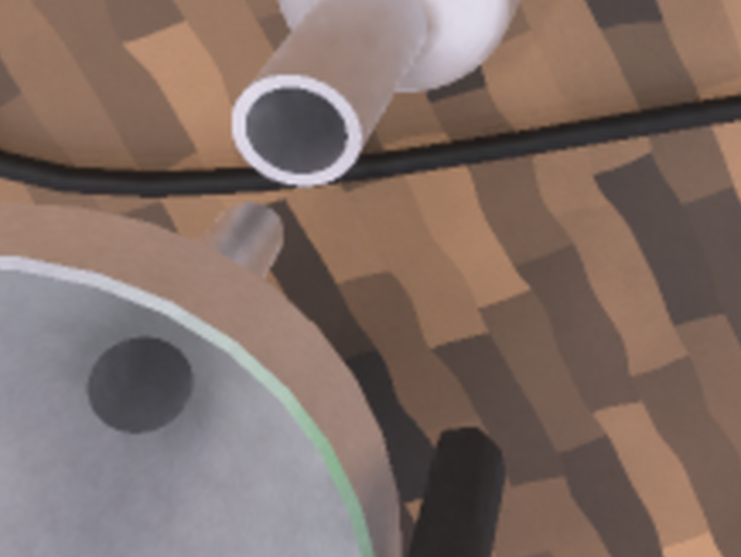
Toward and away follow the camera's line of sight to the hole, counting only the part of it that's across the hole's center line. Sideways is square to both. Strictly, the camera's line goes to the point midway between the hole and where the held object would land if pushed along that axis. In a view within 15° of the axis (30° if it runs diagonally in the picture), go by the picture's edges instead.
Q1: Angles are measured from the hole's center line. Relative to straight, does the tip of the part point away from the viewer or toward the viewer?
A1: away
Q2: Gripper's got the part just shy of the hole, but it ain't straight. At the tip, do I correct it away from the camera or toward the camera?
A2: Toward
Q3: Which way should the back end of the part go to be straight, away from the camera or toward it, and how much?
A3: Away from the camera, 21 degrees.
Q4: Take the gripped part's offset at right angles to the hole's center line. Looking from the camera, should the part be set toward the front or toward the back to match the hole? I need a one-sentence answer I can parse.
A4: It should be set toward the front.
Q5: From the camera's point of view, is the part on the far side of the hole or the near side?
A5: The far side
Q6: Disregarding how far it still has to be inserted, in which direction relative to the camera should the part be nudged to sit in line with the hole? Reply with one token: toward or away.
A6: toward
